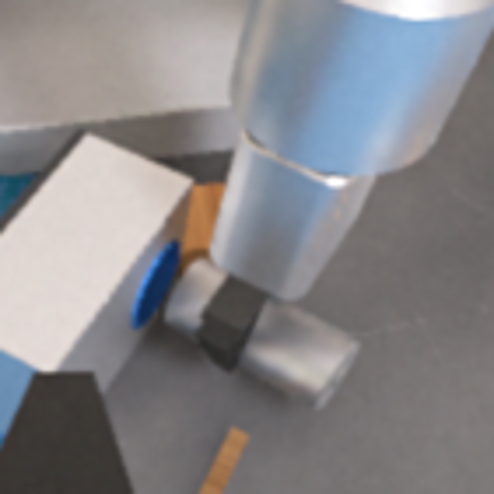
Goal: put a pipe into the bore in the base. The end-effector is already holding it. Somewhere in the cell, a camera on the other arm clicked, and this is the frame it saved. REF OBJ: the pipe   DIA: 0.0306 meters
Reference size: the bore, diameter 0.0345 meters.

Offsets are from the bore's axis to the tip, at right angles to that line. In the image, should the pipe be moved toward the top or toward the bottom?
Bottom
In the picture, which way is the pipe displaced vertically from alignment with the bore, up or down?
Up
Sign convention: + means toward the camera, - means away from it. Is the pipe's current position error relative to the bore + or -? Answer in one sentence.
The error is -.
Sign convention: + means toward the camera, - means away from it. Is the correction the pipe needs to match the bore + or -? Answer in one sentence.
The correction is +.
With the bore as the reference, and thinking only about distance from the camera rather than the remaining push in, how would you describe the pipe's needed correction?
Closer to the camera
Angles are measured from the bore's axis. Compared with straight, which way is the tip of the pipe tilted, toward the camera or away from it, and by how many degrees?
Away from the camera, 7°
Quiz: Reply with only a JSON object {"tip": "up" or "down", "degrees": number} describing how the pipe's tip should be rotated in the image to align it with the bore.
{"tip": "down", "degrees": 3}
